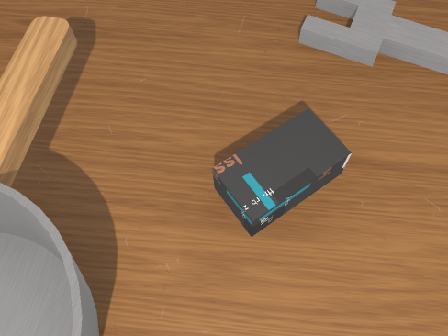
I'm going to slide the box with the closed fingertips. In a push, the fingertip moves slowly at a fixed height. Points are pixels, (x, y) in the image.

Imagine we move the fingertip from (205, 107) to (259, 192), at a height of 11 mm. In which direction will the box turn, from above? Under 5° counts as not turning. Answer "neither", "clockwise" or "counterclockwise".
counterclockwise
